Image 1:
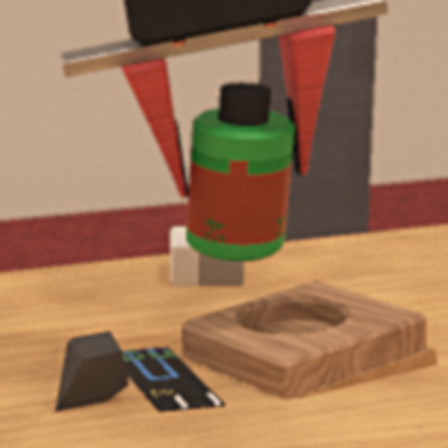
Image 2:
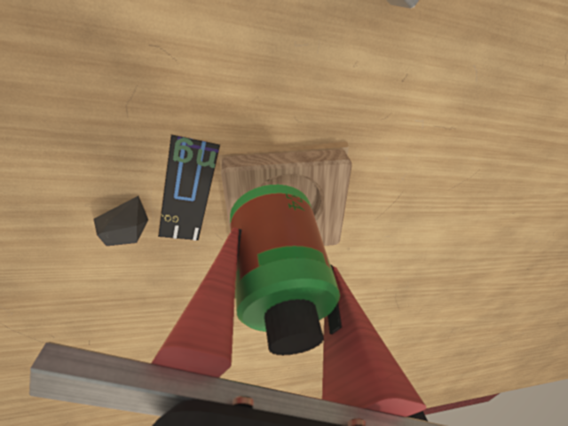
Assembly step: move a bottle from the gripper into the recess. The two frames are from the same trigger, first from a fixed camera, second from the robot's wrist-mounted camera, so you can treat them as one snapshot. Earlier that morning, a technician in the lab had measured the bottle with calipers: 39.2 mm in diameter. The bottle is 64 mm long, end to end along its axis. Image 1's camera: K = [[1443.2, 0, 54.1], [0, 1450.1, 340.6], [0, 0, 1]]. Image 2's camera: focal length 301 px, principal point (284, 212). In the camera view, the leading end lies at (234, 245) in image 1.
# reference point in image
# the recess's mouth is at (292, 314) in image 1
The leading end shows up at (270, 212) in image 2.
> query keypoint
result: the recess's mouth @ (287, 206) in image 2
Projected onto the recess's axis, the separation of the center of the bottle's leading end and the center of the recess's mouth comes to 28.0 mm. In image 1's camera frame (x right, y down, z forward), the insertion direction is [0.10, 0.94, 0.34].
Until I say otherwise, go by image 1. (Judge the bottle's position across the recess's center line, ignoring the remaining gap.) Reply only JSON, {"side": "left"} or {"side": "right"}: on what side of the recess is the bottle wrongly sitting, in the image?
{"side": "left"}
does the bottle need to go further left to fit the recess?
no
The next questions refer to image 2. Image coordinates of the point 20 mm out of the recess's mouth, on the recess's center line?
(292, 228)
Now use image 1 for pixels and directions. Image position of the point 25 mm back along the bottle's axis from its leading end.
(238, 185)
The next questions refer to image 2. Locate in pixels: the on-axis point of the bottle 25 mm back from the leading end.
(278, 254)
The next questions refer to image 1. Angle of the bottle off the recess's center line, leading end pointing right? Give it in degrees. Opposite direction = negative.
-7
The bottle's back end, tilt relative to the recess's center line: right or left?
Right
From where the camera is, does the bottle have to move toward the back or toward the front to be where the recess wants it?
front
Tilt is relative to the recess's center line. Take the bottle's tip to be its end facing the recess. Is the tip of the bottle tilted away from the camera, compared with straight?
Yes
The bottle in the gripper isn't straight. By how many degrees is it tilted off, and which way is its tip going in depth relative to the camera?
4°, tip away from the camera
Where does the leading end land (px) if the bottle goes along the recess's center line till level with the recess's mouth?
(238, 311)
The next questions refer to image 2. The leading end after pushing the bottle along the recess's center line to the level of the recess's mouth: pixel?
(265, 181)
